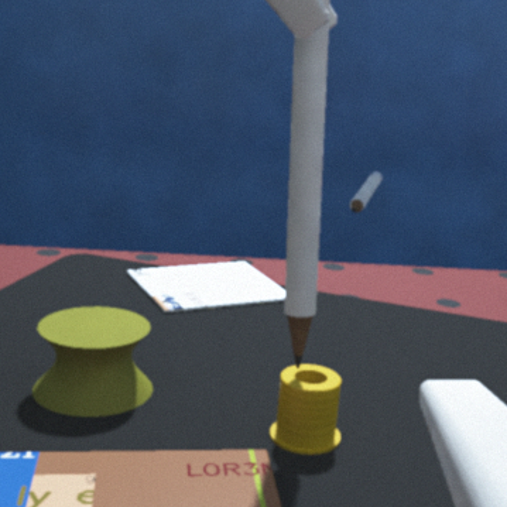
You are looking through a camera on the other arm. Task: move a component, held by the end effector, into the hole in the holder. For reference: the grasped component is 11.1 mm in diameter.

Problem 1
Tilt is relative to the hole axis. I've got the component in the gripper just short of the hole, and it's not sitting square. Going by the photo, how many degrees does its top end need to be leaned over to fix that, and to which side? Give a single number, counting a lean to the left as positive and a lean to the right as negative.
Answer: -3°
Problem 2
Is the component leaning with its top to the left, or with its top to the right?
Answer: Top to the left
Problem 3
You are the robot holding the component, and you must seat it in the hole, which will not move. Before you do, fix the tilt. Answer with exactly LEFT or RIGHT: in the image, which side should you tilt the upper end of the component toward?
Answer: RIGHT
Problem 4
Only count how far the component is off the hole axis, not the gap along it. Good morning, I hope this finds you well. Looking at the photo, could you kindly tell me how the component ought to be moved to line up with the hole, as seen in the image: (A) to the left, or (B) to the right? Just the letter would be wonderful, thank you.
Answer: B
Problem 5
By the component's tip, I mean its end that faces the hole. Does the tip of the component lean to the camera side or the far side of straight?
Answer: It leans to the camera side, by 4°.
